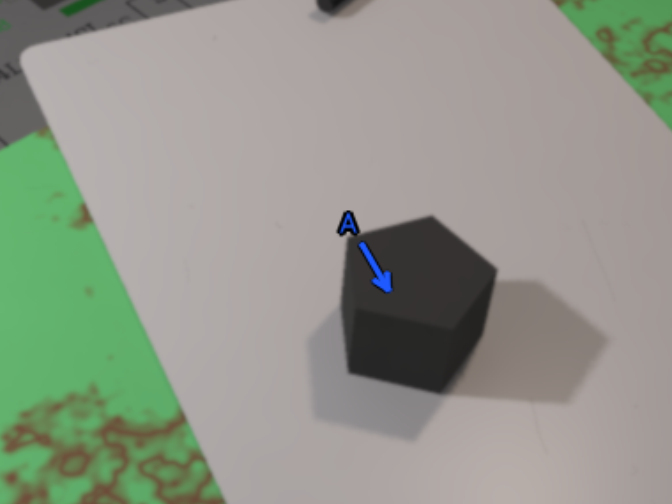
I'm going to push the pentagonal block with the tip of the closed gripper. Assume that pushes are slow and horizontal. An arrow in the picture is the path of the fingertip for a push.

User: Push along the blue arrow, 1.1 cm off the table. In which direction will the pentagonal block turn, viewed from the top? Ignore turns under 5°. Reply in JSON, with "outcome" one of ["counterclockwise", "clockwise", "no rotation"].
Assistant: {"outcome": "no rotation"}
